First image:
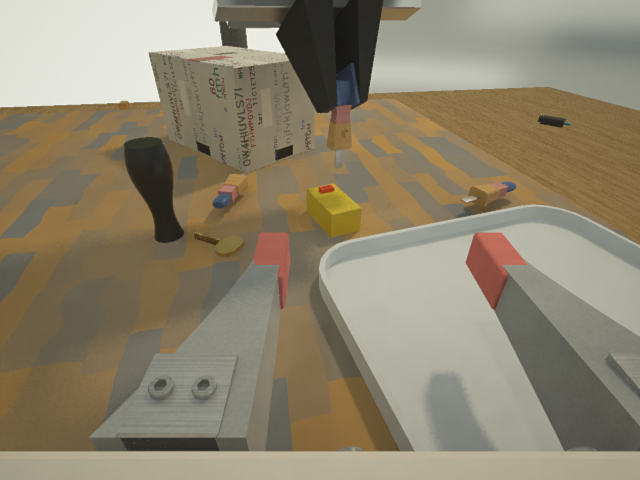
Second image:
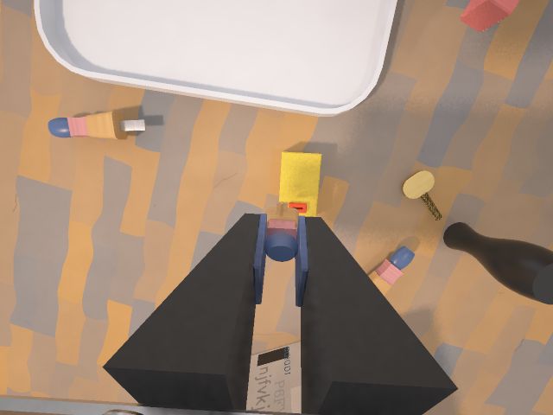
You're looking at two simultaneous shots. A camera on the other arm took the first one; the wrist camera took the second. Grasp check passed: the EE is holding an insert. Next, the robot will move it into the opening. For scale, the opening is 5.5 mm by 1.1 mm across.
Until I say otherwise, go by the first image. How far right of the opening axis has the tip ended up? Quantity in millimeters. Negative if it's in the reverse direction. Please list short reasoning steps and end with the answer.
Tip at (338, 167), opening at (326, 186)
Gap along the axis ≈ 11.4 mm
Pushed straight in, it lands at (337, 184)
Its miss has a component of 11.1 px right
Scale that way ≈ 1.58 px/mm
Offset = 11.1 / 1.58 = 7.0 mm
Answer: +7.0

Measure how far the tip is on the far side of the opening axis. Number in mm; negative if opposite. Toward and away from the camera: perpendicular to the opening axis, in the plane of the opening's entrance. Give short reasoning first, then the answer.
The first image: tip at (338, 167), opening at (326, 186)
The second image: tip at (282, 212), opening at (297, 208)
Let g be the gap along the axis, d the offset away from the first image's camera, and s the offset to the right in the first image
s ≈ 7.0 mm
In the first image it looks 11.8 mm out along the axis: 0.9 g + 0.43 d - 0.01 s = 11.8
In the second image it looks -7.5 mm across the axis (right is positive): -0.72 d - 0.7 s = -7.5
Solving: g = 11.5 mm, d = 3.6 mm
Answer: +3.6
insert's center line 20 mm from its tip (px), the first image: (339, 135)
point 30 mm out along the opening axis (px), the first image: (327, 139)
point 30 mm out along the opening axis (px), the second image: (301, 224)
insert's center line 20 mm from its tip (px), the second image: (281, 224)
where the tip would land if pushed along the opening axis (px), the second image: (282, 207)

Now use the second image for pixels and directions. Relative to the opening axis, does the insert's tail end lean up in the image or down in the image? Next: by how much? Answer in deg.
0 deg

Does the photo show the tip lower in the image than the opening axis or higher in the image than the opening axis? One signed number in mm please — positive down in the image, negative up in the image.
-0.5
